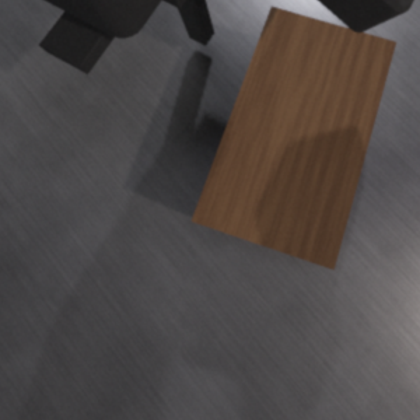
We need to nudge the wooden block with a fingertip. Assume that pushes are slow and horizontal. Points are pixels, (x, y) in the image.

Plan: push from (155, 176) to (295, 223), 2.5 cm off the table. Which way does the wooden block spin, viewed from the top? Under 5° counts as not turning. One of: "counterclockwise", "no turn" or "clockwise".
counterclockwise
